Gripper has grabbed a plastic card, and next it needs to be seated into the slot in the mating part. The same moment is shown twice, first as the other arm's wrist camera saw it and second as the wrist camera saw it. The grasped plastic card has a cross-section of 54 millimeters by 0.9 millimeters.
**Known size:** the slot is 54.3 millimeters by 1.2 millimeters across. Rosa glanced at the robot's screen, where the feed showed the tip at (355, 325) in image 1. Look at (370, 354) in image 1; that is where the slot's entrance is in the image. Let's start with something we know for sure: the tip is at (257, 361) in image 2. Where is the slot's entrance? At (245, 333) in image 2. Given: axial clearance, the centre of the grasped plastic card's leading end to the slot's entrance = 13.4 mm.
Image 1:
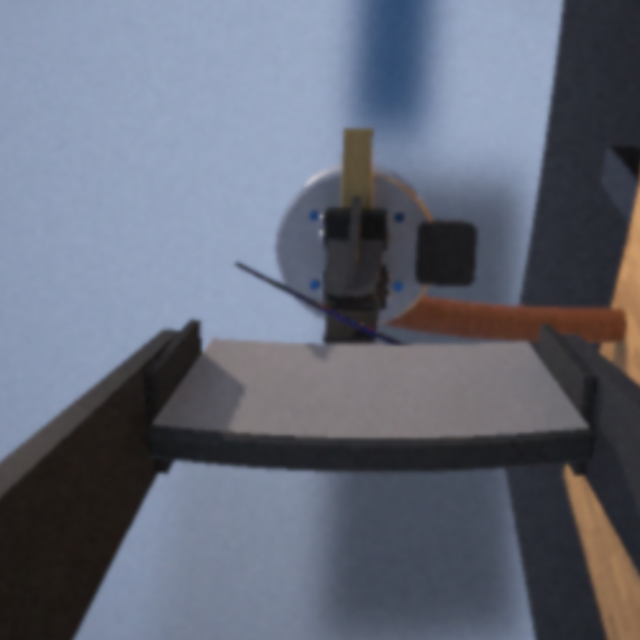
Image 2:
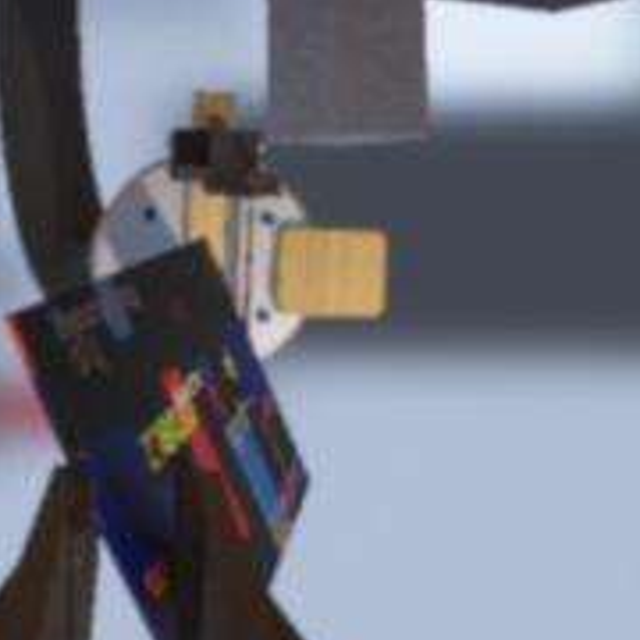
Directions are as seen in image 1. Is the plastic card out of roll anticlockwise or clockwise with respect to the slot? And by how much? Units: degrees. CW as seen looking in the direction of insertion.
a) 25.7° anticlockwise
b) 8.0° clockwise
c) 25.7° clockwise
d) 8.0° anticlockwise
a
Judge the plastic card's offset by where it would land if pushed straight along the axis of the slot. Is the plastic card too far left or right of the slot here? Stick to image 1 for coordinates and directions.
left
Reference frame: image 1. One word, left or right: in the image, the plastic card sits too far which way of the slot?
left
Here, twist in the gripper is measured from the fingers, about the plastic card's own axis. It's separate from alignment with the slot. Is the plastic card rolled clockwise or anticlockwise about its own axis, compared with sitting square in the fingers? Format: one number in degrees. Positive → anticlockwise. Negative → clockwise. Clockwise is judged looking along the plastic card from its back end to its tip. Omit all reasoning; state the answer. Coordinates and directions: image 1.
26.0
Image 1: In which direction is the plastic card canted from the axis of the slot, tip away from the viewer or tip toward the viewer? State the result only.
Toward
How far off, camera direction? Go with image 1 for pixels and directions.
1.0 mm too close to the camera.
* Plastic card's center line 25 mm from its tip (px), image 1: (354, 323)
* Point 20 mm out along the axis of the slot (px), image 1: (370, 320)
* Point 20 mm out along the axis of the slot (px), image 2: (257, 353)
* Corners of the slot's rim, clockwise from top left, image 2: (248, 210), (253, 210), (243, 449), (237, 449)
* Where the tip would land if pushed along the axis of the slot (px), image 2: (249, 346)
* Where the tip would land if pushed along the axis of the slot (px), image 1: (353, 348)
